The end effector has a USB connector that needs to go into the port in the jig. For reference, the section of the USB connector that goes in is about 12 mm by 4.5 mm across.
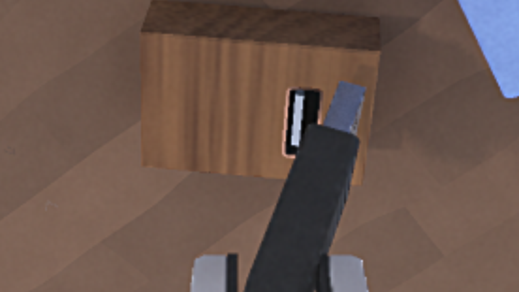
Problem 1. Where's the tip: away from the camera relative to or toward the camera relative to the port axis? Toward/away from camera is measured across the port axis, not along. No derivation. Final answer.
toward

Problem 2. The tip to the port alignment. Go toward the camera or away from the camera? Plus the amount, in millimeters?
away, 5 mm

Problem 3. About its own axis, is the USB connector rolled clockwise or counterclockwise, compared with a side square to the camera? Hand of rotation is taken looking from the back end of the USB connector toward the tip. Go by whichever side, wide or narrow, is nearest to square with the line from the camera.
counterclockwise

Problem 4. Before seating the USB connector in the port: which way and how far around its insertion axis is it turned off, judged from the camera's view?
clockwise 4.5°

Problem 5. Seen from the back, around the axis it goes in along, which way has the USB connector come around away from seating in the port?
Clockwise

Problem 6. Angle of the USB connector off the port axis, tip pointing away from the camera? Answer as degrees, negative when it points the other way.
-15.1

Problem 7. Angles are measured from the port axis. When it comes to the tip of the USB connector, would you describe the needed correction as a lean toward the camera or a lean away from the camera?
Away

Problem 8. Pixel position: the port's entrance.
(302, 123)

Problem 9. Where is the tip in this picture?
(347, 109)

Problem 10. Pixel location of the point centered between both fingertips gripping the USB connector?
(277, 270)

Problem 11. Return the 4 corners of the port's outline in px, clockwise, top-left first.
(289, 88), (321, 91), (314, 157), (284, 154)

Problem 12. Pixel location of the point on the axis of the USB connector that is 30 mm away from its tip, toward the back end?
(297, 246)

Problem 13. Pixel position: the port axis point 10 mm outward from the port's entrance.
(299, 154)

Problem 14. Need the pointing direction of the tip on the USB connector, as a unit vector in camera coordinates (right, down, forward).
[0.30, -0.76, 0.57]

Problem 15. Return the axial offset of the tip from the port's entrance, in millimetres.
4 mm

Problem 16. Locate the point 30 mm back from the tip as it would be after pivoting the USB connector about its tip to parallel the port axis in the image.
(345, 212)

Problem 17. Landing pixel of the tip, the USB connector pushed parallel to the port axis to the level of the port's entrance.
(348, 97)
